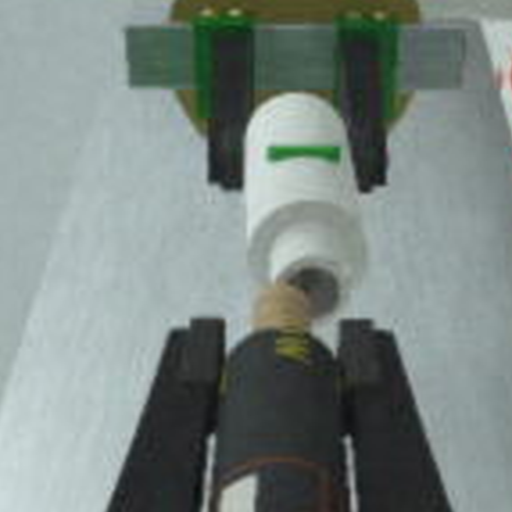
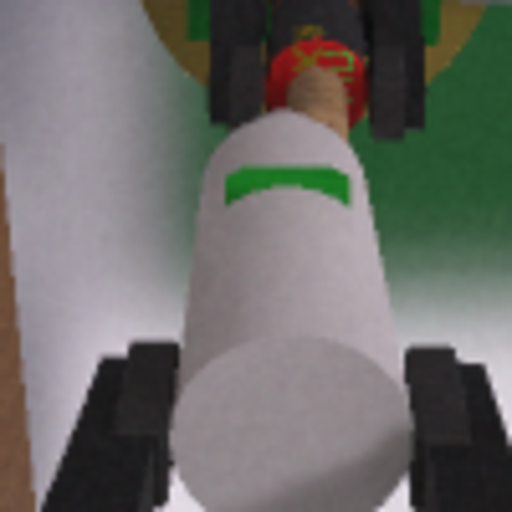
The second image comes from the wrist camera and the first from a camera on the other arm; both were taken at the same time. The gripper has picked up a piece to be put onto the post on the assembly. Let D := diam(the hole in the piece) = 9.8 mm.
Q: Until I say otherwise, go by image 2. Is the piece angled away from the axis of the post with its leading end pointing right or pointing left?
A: left

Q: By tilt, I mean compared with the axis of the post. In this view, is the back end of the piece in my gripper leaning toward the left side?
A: No
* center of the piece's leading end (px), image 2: (282, 154)
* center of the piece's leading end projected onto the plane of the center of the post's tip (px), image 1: (312, 306)
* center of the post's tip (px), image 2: (317, 141)
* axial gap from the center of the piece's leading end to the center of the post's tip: 5 mm
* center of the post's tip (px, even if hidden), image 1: (282, 305)
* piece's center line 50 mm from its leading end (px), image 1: (300, 182)
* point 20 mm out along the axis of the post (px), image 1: (282, 252)
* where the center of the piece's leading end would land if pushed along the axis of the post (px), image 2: (282, 142)
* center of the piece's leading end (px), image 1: (311, 293)
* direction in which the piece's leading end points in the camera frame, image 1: [0.02, 0.51, -0.86]
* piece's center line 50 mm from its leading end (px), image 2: (287, 322)
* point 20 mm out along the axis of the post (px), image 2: (317, 196)
